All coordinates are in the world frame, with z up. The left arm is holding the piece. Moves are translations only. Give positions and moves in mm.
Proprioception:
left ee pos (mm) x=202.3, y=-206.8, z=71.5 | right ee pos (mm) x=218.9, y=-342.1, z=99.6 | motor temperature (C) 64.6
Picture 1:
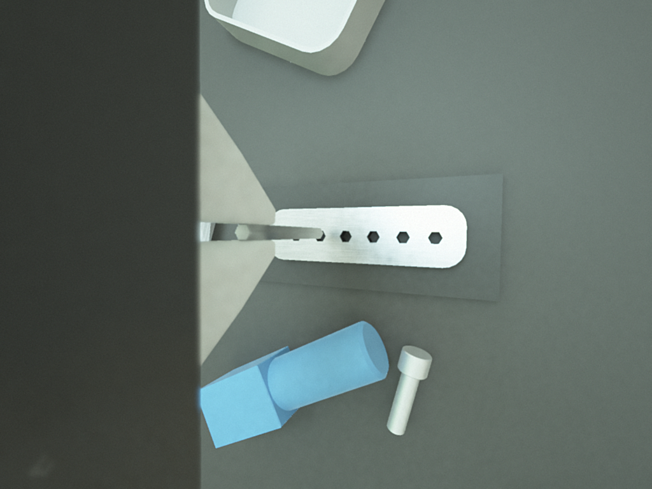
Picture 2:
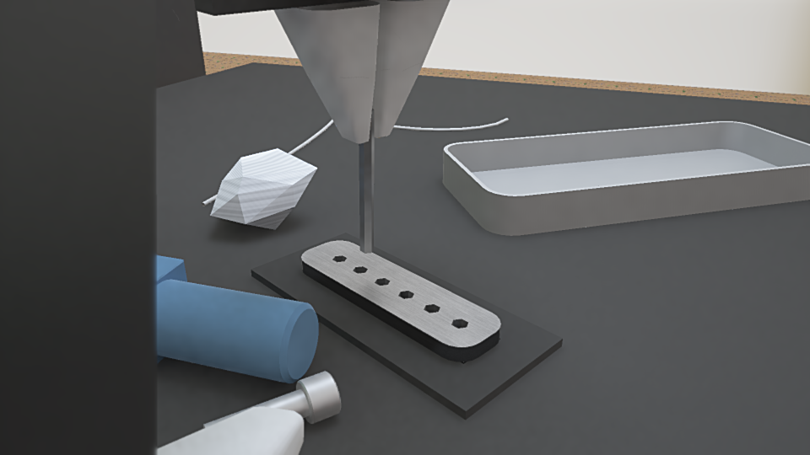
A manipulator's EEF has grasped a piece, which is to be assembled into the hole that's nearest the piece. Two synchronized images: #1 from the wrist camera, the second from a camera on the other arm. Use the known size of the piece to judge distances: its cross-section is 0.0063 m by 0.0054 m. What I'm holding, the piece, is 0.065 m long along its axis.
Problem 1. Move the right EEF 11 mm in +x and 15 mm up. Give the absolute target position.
x=229.9, y=-342.1, z=114.6

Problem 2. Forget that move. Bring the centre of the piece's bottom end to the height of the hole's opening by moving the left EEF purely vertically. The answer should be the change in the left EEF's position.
x=0.0, y=0.0, z=-10.8
